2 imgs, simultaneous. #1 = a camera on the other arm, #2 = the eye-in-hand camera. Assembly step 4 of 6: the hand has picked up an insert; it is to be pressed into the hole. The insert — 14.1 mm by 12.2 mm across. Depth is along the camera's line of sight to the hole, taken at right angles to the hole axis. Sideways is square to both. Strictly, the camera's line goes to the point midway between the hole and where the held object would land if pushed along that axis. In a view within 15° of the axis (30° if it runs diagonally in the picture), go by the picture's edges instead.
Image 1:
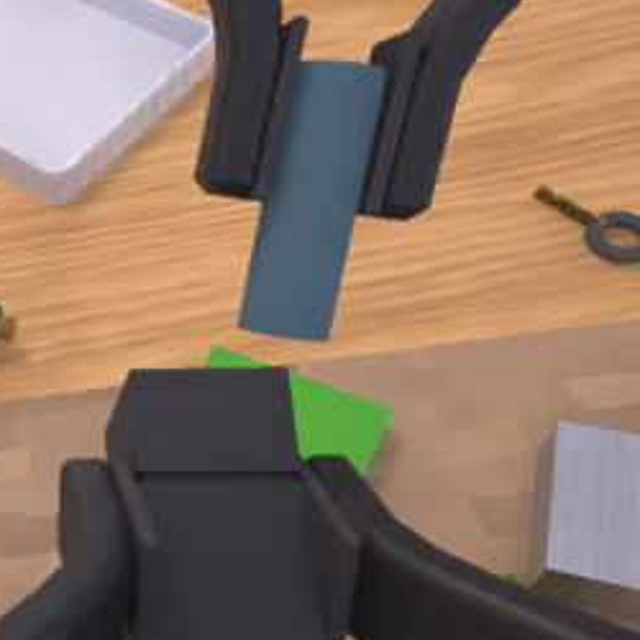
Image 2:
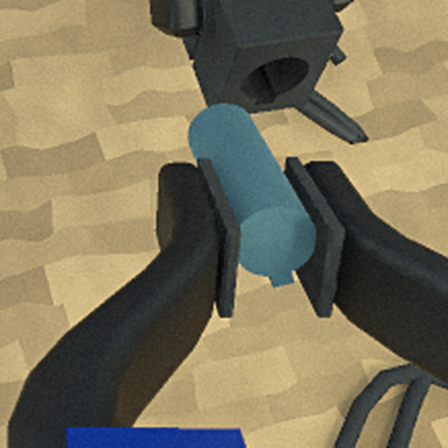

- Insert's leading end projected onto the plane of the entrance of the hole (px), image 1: [290, 399]
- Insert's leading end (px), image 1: [281, 334]
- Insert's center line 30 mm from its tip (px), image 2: [263, 220]
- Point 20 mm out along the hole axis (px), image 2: [313, 167]
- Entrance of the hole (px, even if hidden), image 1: [188, 399]
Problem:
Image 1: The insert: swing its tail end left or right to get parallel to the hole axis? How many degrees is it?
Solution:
Left, 17°
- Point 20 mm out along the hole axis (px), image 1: [176, 270]
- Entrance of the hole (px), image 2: [275, 78]
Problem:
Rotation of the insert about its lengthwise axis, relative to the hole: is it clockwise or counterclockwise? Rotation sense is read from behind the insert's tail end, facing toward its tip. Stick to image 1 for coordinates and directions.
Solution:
Counterclockwise
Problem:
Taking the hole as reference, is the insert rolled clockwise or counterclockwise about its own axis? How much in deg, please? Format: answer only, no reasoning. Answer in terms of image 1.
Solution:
Counterclockwise, 15°
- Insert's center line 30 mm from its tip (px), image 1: [327, 115]
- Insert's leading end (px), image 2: [220, 133]
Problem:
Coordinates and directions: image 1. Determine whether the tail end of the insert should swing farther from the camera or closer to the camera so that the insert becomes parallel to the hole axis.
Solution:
Farther
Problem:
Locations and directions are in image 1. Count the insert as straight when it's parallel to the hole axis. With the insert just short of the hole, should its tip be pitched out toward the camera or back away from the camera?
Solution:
Out toward the camera
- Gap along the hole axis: 9.9 mm
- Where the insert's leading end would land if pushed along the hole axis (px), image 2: [204, 90]
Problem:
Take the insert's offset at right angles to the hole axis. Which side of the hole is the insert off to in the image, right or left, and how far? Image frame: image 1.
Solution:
Right, 13.0 mm
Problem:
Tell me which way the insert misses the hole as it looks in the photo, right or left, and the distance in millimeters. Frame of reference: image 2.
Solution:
Left, 12.7 millimeters
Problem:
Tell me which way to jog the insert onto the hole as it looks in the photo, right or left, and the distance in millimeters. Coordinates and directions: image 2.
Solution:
Right, 12.7 millimeters
